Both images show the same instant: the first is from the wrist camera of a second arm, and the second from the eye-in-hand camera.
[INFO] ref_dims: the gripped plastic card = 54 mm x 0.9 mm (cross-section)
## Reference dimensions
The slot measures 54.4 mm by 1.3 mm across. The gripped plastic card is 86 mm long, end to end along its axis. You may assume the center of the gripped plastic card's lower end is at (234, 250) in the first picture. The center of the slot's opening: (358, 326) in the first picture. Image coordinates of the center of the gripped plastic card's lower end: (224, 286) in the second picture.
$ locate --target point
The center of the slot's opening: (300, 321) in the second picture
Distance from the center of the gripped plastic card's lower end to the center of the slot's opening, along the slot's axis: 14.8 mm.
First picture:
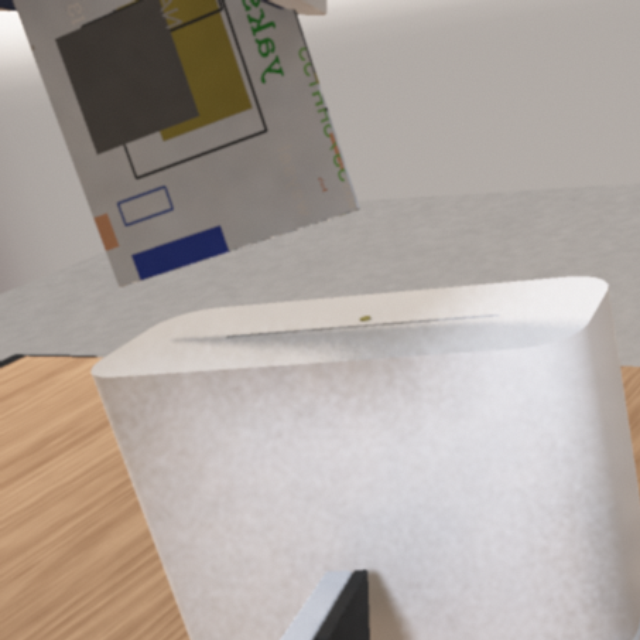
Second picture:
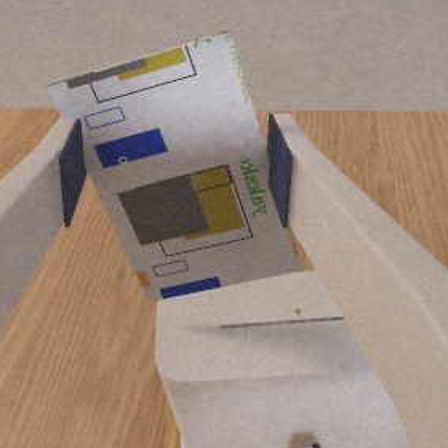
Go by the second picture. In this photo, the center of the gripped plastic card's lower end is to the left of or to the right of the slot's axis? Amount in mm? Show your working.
Tip at (224, 286), slot at (300, 321)
Gap along the axis ≈ 14.8 mm
Pushed straight in, it lands at (228, 310)
Its miss has a component of 70.0 px to the left
Scale that way ≈ 2.91 px/mm
Offset = 70.0 / 2.91 = 24.1 mm
Answer: Left, 24.1 mm
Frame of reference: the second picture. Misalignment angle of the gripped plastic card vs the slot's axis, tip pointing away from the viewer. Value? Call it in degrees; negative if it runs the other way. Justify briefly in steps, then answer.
If it were straight, the gripped plastic card would be seen about 34° from end-on
It's seen about 46° from end-on
Its tail end leans 46 - 34 = 12° away from the viewer, so its tip points toward the viewer
Answer: -12
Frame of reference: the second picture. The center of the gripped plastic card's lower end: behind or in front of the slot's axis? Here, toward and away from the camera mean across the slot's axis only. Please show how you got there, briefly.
The second picture: tip at (224, 286), slot at (300, 321)
The first picture: tip at (234, 250), slot at (358, 326)
Let g be the gap along the axis, d the offset away from the second picture's camera, and s the offset to the right in the second picture
s ≈ -24.1 mm
In the second picture it looks 8.9 mm out along the axis: 0.5 g + 0.86 d + 0.11 s = 8.9
In the first picture it looks 18.8 mm out along the axis: 0.96 g + 0.25 d - 0.14 s = 18.8
Solving: g = 14.8 mm, d = 4.8 mm
Answer: Behind
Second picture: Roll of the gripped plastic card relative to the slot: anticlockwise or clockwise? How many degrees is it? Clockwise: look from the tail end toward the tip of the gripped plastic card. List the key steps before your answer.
Across its tip, its midline runs from (153, 300) to (299, 270)
Matched to the slot, that would run from (153, 300) to (299, 270)
So it's rolled about 0°
Answer: 0°
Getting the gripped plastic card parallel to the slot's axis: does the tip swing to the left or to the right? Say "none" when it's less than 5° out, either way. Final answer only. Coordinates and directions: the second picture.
Left
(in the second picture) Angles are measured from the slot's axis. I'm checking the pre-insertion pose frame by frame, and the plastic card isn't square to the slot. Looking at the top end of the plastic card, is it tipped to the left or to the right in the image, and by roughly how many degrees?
To the left, about 11°
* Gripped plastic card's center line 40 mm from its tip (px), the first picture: (159, 33)
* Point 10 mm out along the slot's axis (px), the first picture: (344, 273)
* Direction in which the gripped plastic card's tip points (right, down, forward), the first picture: [0.28, 0.94, 0.18]
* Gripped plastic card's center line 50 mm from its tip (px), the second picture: (177, 165)
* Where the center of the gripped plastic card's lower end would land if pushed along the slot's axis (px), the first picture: (256, 324)
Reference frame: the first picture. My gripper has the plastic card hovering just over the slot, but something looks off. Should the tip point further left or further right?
Further left.
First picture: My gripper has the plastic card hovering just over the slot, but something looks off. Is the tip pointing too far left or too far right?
Too far right.
